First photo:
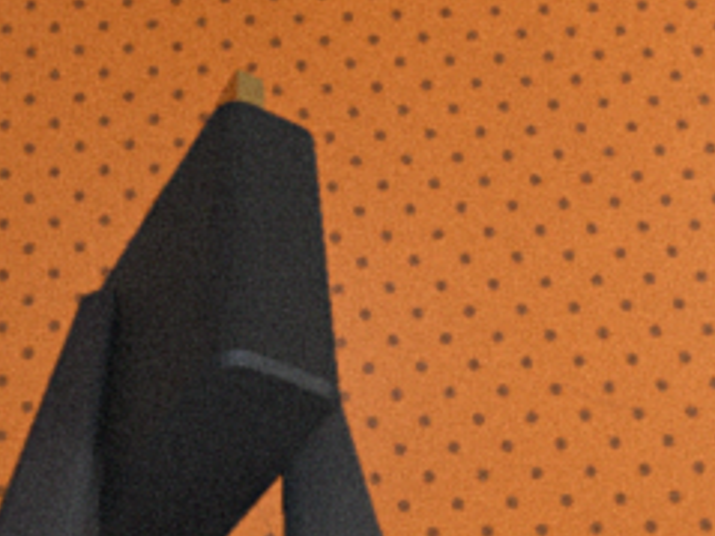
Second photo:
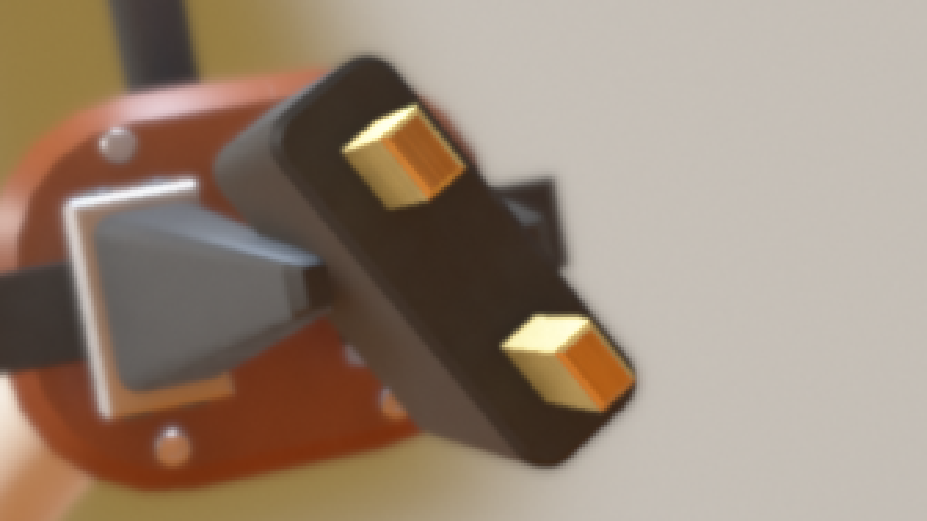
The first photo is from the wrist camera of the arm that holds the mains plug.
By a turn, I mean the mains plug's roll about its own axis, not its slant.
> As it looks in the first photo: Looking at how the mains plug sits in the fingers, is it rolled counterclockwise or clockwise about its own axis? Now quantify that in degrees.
30 degrees clockwise

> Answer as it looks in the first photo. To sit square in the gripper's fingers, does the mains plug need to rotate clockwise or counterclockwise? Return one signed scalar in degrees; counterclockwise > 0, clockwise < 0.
30

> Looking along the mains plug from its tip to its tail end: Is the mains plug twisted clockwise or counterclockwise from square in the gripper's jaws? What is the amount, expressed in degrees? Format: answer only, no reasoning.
30 degrees counterclockwise

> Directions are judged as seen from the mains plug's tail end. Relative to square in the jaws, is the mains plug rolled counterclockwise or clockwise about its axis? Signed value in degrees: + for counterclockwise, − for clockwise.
-30
